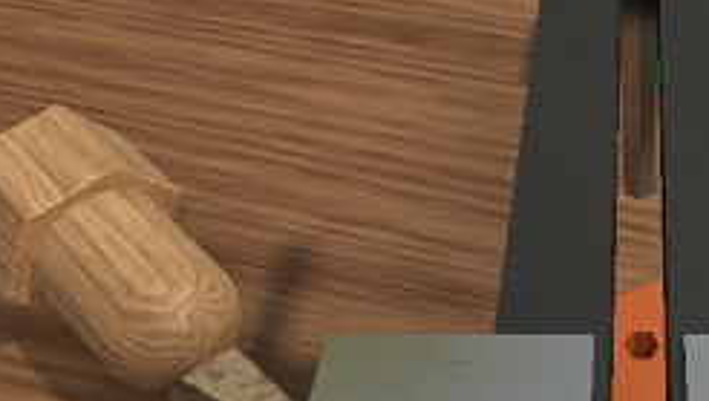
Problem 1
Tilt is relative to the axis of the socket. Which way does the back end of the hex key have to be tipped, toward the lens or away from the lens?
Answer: Toward the lens
